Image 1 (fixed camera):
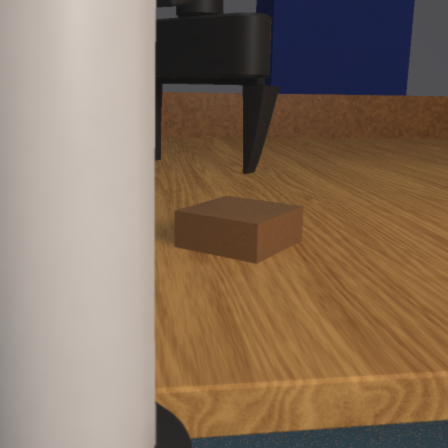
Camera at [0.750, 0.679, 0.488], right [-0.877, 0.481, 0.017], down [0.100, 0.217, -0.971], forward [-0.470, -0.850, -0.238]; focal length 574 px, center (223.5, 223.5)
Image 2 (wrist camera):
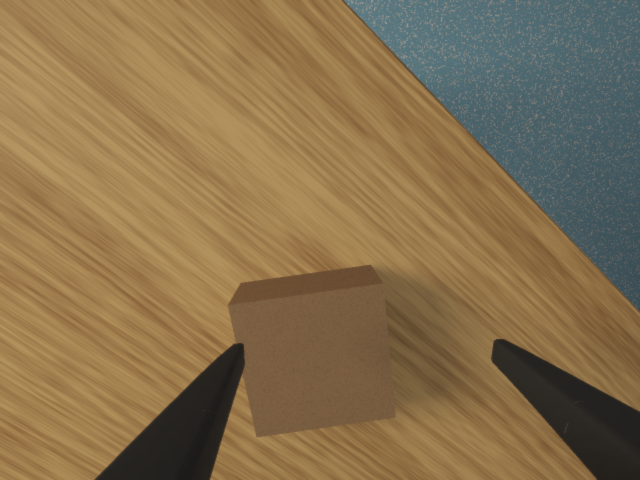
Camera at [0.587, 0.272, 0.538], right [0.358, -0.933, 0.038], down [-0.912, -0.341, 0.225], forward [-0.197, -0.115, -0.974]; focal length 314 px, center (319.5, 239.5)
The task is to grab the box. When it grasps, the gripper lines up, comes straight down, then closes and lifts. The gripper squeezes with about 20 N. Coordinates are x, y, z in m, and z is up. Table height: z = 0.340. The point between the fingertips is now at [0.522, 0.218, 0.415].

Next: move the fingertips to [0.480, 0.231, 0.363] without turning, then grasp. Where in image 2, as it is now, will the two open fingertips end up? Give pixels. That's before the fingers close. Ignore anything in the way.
[220, 357] and [396, 354]

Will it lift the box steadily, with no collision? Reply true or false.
true

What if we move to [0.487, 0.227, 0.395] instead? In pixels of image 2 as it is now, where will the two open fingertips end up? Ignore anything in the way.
[214, 384] and [425, 379]

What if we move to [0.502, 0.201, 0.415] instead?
[268, 403] and [505, 397]

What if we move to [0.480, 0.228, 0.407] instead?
[200, 412] and [425, 407]
